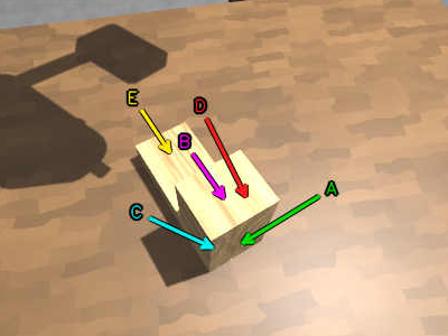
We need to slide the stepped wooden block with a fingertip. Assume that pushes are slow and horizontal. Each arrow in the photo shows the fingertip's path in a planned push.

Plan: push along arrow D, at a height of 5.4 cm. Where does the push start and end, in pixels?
From (207, 119) to (245, 195)

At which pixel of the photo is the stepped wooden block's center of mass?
(209, 200)

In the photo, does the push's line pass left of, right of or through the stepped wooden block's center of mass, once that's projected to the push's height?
Right of it

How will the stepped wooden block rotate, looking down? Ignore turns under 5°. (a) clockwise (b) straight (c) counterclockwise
a
